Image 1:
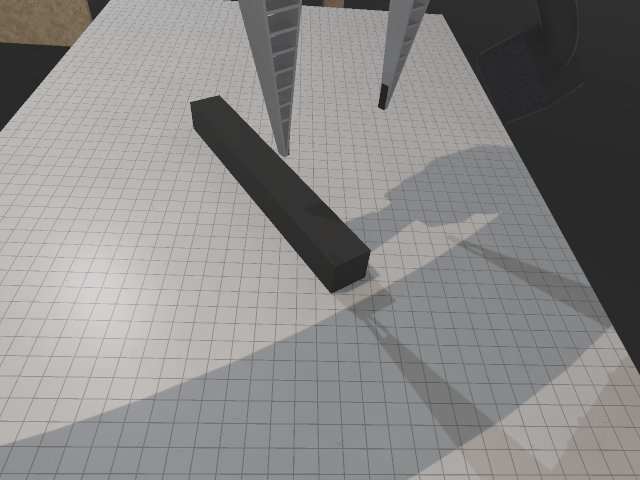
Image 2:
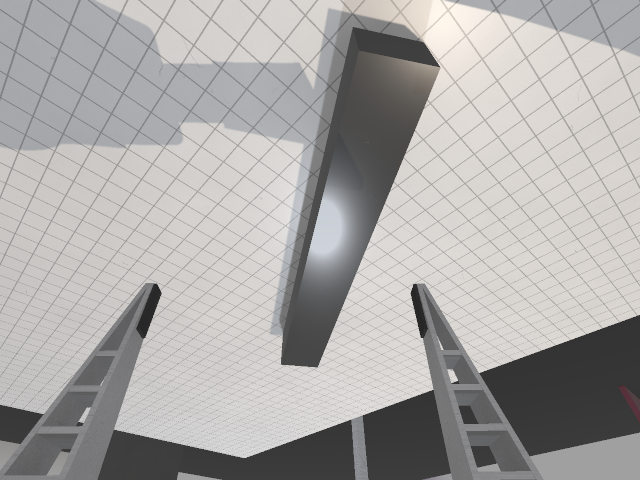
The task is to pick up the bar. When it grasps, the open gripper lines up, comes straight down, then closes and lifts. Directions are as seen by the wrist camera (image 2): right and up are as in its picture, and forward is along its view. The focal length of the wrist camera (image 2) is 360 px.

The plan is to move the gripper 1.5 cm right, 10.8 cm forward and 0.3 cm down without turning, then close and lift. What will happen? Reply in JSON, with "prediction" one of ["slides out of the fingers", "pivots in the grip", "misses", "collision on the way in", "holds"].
{"prediction": "holds"}

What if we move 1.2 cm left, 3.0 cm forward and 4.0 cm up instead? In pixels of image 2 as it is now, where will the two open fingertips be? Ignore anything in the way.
(163, 191) and (369, 192)

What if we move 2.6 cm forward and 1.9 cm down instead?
(185, 322) and (397, 322)

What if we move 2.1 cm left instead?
(104, 288) and (357, 288)

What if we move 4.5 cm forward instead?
(200, 275) and (388, 276)

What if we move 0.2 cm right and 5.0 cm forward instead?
(207, 275) and (391, 275)

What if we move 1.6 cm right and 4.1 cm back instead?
(151, 308) and (510, 308)

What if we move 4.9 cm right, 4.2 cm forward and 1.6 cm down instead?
(298, 309) and (489, 309)
